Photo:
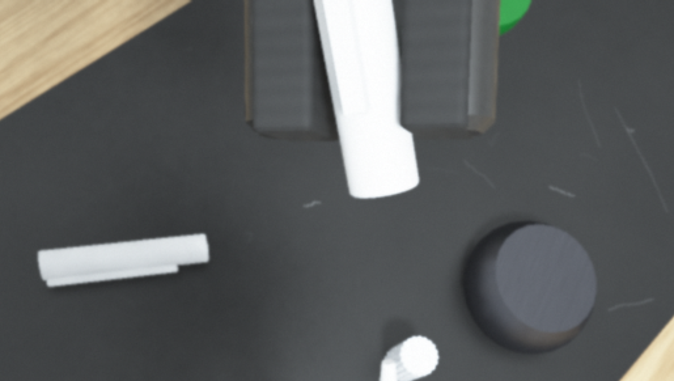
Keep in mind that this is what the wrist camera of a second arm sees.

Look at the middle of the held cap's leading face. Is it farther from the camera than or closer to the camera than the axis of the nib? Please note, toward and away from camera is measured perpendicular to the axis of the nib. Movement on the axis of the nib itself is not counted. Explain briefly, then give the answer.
Leading end at [384, 188], nib at [388, 362]
Gap along the axis ≈ 28.0 mm
Pushed straight on, it lands at [384, 358]
Its miss has a component of 3.6 px farther from the camera
Scale that way ≈ 2.88 px/mm
Offset = 3.6 / 2.88 = 1.2 mm
Answer: farther
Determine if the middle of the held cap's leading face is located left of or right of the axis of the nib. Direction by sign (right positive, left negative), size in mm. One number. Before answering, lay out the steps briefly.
Leading end at [384, 188], nib at [388, 362]
Gap along the axis ≈ 28.0 mm
Pushed straight on, it lands at [384, 358]
Its miss has a component of 4.4 px left
Scale that way ≈ 6.16 px/mm
Offset = 4.4 / 6.16 = 0.7 mm
Answer: -0.7
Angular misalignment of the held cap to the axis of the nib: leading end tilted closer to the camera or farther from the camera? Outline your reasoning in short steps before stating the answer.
If it were straight, the held cap would be seen about 76° from end-on
It's seen about 79° from end-on
Its rear end leans 79 - 76 = 3° farther from the camera, so its leading end points closer to the camera
Answer: closer
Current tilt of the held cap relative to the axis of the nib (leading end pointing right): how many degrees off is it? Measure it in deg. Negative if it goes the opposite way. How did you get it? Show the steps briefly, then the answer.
Leading end at [384, 188]
20 mm back along its center line: [360, 44]
If it were straight, that would be at [385, 41]
The difference has a component of 25.0 px left
At about 7.39 px/mm, that's 25.0 / 7.39 = 3.4 mm
Its rear end leans asin(3.4 / 20) = 10° that way, so its leading end points right
Answer: +10
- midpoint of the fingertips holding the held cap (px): [367, 134]
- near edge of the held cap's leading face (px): [384, 195]
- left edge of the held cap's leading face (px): [350, 194]
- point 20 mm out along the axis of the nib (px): [389, 243]
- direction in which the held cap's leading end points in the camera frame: [0.18, 0.92, 0.35]
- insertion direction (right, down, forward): [0.01, 0.91, 0.41]
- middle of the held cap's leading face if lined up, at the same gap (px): [389, 190]
